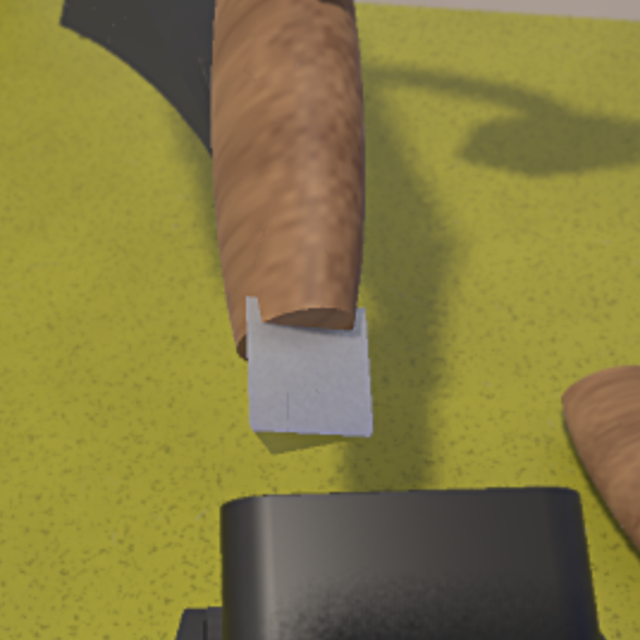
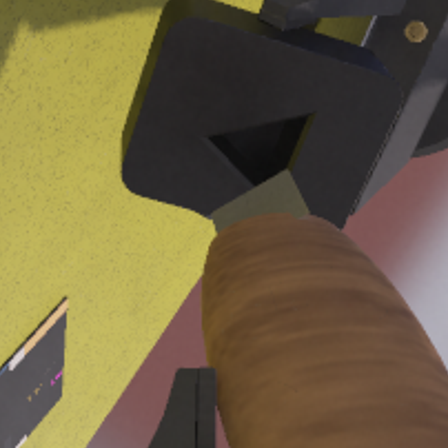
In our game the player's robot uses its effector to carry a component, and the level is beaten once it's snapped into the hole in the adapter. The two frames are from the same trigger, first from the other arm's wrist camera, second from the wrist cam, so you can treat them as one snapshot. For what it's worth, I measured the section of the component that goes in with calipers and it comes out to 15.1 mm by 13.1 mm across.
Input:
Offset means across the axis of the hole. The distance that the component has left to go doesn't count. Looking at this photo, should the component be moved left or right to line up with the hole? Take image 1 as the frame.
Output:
It should be moved right.

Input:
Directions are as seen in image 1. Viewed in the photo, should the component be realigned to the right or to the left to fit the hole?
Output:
Right

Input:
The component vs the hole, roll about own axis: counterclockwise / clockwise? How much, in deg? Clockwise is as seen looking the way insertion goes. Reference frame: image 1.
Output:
counterclockwise, 20 degrees

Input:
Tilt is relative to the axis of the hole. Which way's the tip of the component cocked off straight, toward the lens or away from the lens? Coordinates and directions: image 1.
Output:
Away
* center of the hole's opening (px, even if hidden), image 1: (351, 530)
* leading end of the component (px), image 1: (298, 441)
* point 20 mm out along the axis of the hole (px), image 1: (339, 365)
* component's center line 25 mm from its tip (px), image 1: (289, 243)
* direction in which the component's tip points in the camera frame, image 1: [0.02, 0.97, -0.24]
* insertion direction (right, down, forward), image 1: [0.02, 0.95, -0.30]
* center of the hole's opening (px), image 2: (262, 155)
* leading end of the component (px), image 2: (260, 208)
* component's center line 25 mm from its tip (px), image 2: (292, 290)
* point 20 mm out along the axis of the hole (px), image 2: (279, 206)
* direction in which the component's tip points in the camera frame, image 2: [-0.08, -0.46, 0.88]
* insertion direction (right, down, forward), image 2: [-0.02, -0.45, 0.89]
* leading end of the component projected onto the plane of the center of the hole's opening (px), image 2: (252, 181)
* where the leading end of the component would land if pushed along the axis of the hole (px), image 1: (302, 531)

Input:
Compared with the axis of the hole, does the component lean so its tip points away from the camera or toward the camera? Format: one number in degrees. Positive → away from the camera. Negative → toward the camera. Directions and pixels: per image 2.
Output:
-2
